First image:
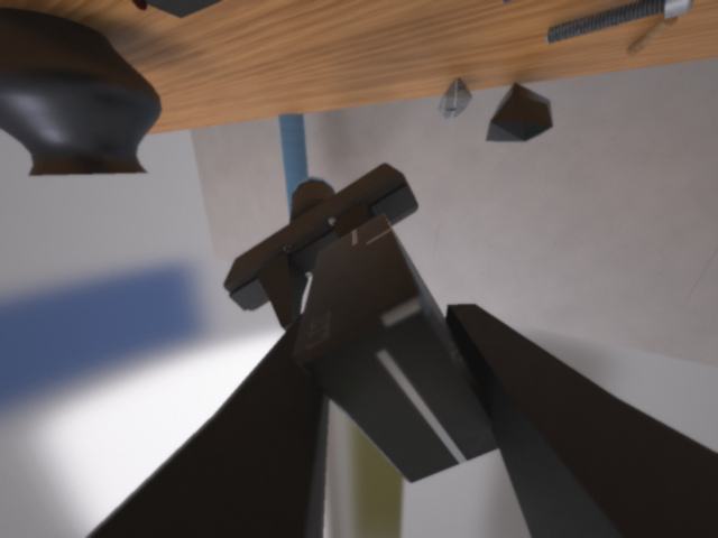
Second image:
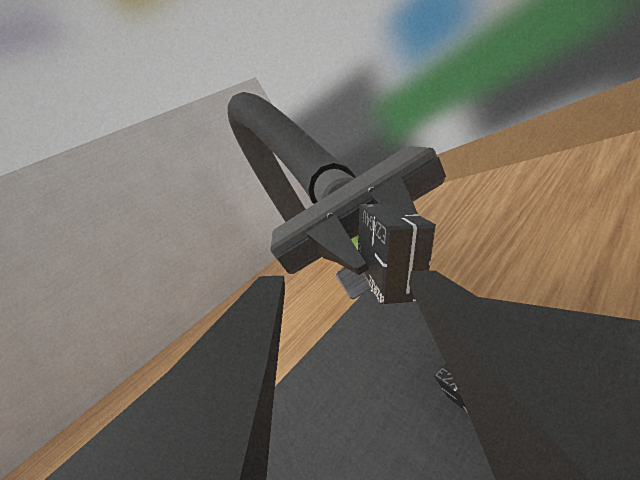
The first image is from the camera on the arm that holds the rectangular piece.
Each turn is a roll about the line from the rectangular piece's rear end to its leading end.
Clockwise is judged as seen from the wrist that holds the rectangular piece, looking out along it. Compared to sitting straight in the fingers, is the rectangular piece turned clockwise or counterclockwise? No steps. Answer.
Counterclockwise
